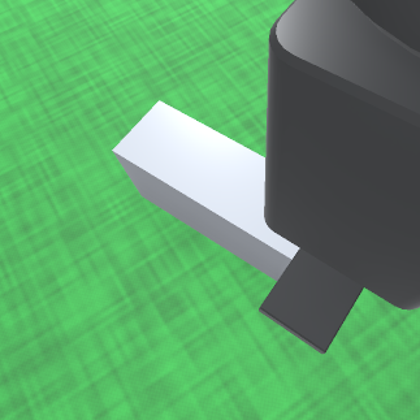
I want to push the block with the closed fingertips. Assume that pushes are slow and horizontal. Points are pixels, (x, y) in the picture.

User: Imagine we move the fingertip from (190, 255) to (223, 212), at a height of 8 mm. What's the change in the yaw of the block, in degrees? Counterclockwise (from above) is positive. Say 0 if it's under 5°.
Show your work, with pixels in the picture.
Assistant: In the picture, it goes mostly up.
The center of mass is at (223, 195). Projected to the push's height, it's at (226, 208).
The push's line passes through the center of mass.
Pushing up, through the center of mass, slides it with almost no turn.
Answer: 0
